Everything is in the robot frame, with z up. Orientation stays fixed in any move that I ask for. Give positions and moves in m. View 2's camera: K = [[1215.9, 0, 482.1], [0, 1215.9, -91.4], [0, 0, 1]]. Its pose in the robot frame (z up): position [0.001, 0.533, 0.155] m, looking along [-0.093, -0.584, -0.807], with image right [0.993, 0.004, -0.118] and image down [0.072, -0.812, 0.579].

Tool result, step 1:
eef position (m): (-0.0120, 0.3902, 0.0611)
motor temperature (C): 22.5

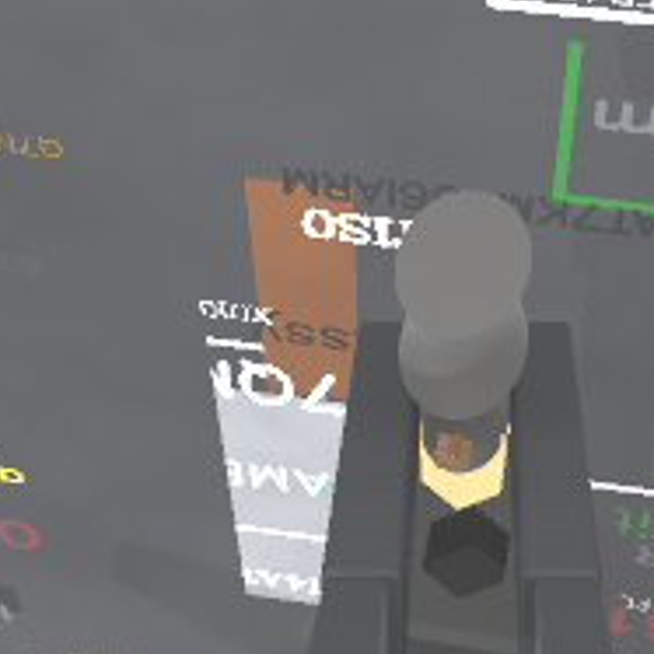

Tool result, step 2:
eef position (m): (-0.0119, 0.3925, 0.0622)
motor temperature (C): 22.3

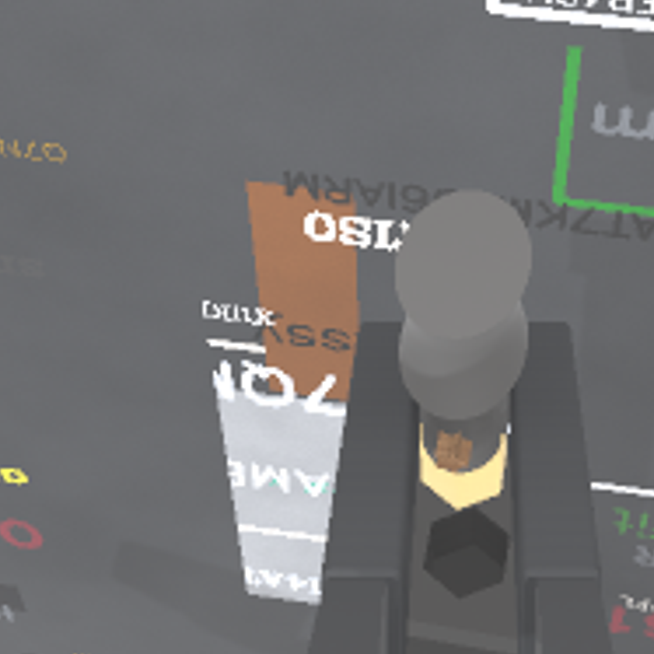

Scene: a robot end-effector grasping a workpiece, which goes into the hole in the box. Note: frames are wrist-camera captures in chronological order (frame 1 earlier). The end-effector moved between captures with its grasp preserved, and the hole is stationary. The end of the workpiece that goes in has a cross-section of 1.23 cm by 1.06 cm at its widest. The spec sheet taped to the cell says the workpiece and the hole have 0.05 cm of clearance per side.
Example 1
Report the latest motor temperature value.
22.3 C

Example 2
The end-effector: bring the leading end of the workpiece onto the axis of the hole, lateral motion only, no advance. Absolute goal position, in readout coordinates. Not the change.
(-0.0116, 0.3925, 0.0625)

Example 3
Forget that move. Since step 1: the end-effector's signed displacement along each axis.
(0.0001, 0.0023, 0.0011)

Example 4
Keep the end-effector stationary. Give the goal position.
(-0.0119, 0.3925, 0.0622)
